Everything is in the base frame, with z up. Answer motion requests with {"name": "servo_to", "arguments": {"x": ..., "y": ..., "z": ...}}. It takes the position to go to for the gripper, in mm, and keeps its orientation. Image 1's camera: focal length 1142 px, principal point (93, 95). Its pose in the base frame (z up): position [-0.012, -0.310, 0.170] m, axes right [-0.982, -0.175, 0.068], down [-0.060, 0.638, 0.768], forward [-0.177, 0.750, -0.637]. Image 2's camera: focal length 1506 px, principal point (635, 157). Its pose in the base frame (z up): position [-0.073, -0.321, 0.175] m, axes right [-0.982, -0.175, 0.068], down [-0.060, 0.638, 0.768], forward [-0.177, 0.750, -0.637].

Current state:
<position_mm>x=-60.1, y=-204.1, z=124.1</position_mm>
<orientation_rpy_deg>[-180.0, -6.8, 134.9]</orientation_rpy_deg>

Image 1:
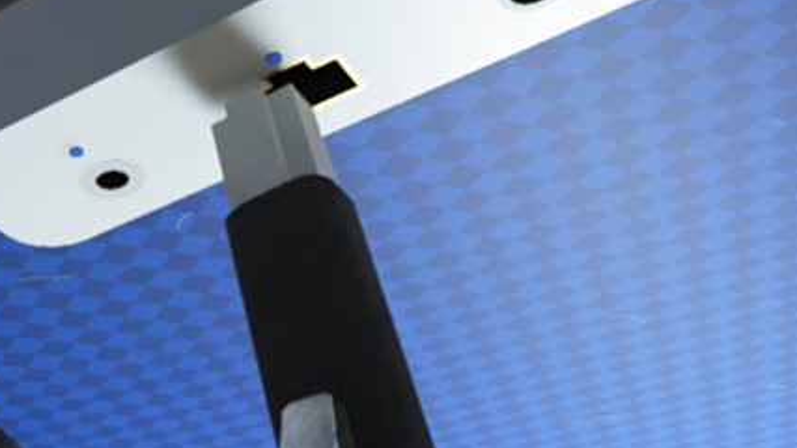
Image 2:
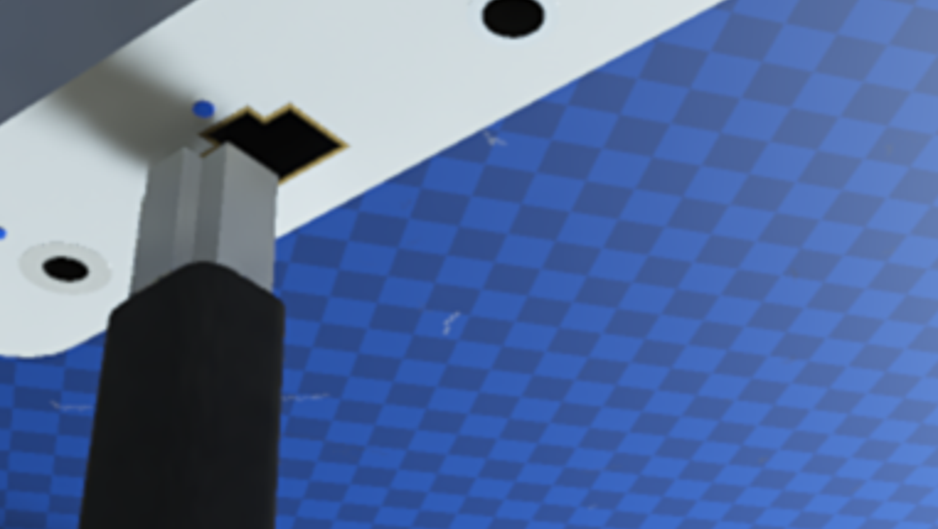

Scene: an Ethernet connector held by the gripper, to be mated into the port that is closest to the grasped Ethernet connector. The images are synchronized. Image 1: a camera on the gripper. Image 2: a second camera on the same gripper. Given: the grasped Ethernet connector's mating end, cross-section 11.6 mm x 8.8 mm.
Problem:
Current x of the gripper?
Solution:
-60.1

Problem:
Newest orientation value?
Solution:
[-180.0, -6.8, 134.9]

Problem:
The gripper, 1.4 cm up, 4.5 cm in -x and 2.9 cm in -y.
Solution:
{"name": "servo_to", "arguments": {"x": -105.1, "y": -233.1, "z": 138.1}}
